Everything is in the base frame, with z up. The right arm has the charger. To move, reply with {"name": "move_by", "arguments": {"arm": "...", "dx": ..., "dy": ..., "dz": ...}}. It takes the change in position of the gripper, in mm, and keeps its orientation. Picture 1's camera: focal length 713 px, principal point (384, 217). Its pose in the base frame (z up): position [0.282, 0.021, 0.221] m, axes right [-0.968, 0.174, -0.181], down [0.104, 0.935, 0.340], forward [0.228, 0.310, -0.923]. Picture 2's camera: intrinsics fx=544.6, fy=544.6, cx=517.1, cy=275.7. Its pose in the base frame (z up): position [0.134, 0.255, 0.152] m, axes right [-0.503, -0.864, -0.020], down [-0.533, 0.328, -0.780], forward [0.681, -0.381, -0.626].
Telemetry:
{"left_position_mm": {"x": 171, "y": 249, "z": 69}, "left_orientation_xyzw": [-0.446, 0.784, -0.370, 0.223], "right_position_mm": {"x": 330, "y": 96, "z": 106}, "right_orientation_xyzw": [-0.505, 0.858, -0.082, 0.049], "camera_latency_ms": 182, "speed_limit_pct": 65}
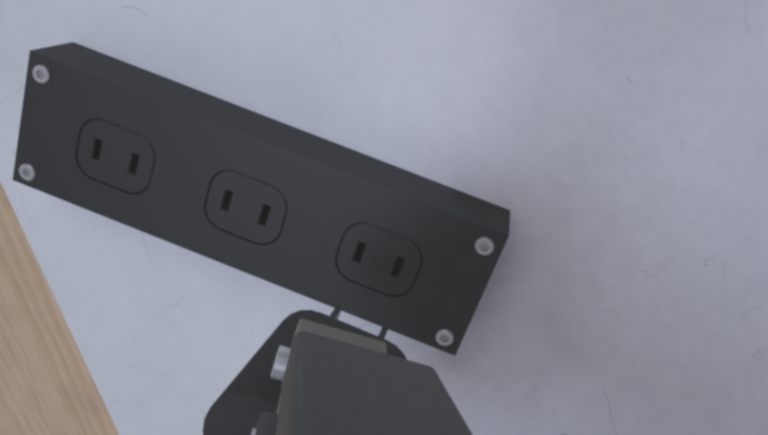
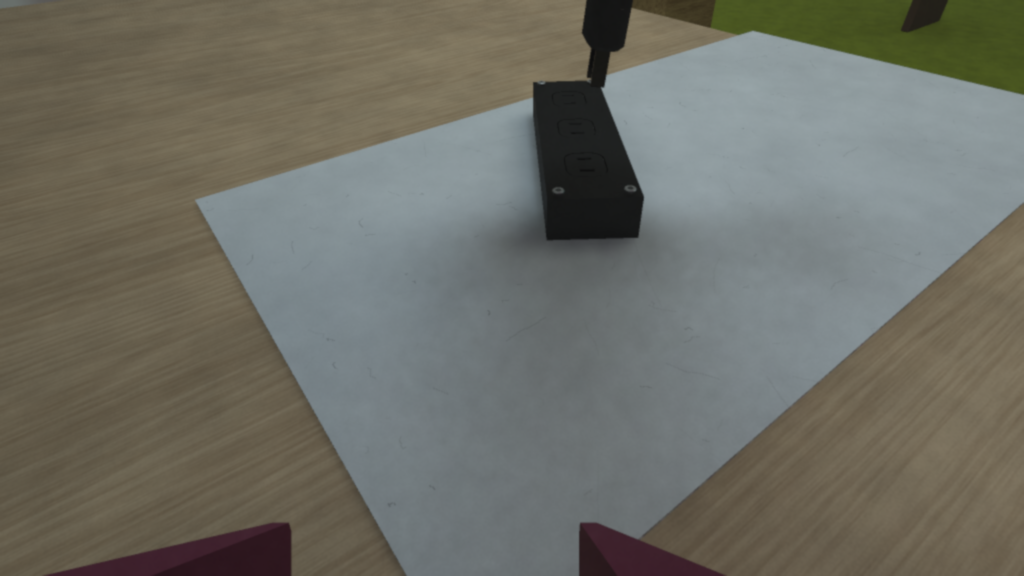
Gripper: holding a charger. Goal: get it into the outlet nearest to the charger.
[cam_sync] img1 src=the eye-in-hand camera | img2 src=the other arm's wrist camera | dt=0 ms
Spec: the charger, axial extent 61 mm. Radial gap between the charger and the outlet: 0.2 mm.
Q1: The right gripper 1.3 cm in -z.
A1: {"name": "move_by", "arguments": {"arm": "right", "dx": 0, "dy": 0, "dz": -13}}

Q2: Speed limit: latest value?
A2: 65%
